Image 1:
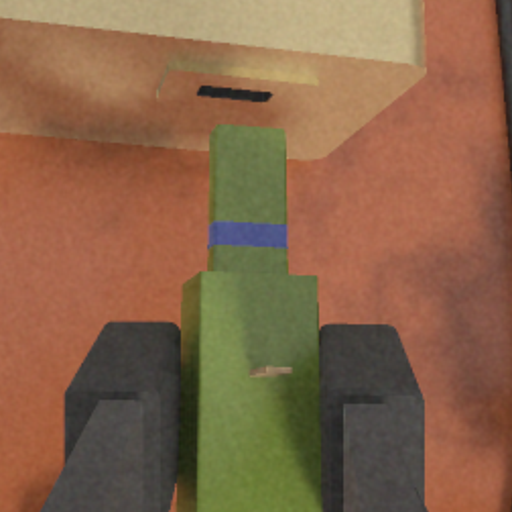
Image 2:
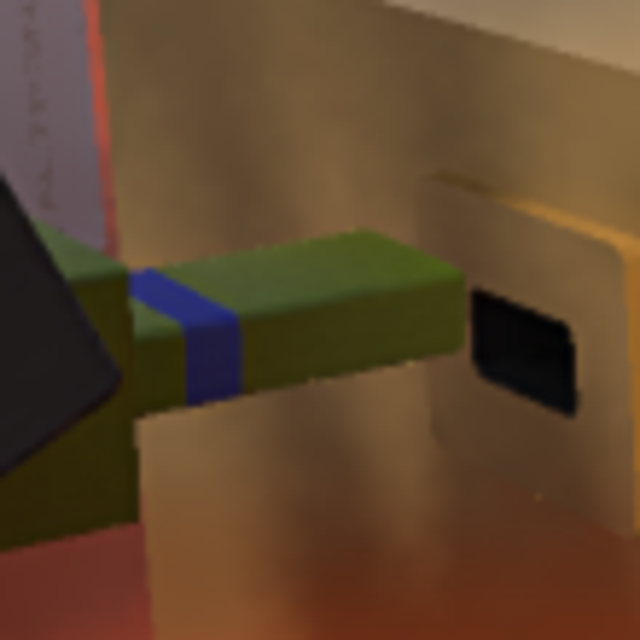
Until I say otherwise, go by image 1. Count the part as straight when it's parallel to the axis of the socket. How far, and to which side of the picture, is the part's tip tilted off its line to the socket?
2° to the left
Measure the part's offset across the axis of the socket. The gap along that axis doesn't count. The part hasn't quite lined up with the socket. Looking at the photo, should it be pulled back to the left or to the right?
It should be pulled back to the left.
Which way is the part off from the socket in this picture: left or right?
right
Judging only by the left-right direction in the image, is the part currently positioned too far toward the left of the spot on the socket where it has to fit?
No
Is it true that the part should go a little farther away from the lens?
Yes
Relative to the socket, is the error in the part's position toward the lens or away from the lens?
Toward the lens
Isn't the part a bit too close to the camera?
Yes
